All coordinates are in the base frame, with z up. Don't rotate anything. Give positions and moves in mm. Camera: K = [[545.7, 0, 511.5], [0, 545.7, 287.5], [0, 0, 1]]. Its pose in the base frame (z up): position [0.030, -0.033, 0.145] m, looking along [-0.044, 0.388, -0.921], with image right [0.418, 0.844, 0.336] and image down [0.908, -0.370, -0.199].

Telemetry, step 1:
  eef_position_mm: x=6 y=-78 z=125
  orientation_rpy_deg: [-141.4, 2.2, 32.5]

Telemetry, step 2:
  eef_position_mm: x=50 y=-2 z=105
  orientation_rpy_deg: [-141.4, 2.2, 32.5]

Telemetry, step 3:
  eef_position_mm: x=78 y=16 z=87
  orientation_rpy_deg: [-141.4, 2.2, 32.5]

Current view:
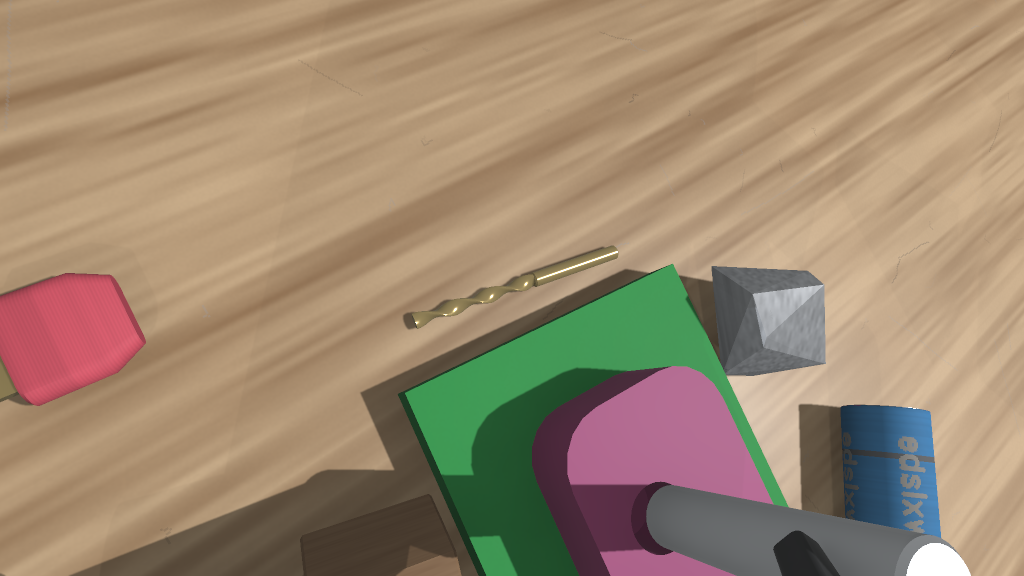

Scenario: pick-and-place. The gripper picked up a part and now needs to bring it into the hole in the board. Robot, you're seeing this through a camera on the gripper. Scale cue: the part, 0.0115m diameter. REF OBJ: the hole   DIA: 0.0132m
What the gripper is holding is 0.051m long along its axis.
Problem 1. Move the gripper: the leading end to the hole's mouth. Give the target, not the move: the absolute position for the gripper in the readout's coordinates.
x=77 y=14 z=87
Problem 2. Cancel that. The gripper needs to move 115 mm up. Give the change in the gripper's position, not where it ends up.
x=0 y=0 z=115
